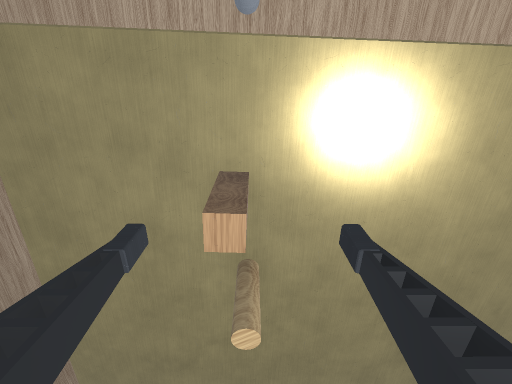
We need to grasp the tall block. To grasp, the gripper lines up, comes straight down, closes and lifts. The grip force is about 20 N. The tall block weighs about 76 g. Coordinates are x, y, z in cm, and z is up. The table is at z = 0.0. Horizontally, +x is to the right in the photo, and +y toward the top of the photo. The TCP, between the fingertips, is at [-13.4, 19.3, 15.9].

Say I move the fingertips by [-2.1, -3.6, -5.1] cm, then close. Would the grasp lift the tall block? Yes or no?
No

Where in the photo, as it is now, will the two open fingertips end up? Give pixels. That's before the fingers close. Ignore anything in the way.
[154, 238] and [287, 238]

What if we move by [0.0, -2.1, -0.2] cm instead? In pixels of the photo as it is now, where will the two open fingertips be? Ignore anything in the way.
[155, 262] and [334, 262]

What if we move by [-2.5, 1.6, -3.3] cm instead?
[124, 184] and [287, 185]
